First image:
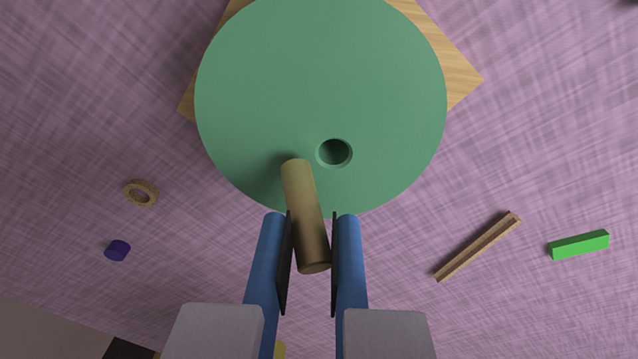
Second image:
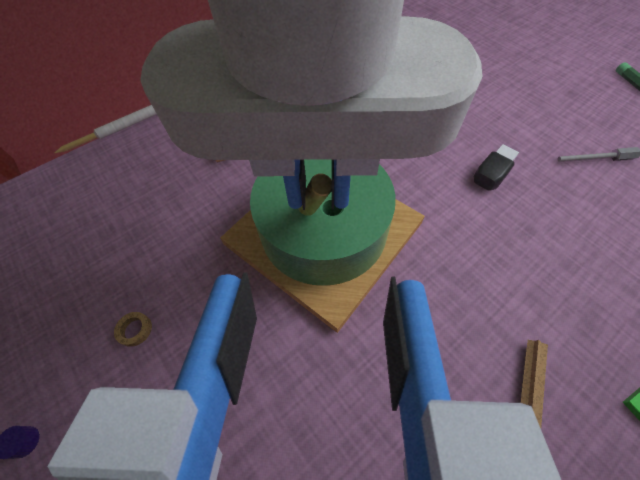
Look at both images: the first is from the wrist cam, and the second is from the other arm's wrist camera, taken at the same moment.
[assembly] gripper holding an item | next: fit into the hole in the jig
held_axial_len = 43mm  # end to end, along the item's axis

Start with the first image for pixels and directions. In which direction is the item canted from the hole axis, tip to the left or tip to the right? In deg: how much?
15.5° left

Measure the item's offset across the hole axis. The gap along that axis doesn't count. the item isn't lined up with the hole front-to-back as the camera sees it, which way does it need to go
forward, toward the camera

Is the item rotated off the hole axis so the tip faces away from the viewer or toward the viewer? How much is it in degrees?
18.6° toward

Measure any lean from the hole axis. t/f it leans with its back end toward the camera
false
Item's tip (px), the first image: (295, 166)
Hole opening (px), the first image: (333, 154)
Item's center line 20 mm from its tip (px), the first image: (303, 208)
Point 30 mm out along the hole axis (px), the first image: (334, 203)
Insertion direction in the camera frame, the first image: [0.04, -0.62, 0.78]
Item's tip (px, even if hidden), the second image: (307, 206)
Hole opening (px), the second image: (332, 206)
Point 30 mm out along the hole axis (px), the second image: (332, 176)
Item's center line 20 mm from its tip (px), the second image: (313, 197)
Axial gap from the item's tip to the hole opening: 4.8 mm
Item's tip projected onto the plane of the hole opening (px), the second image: (307, 210)
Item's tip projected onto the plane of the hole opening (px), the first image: (296, 159)

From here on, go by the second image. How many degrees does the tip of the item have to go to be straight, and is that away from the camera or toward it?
20.3°, toward the camera

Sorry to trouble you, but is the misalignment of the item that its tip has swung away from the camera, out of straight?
Yes
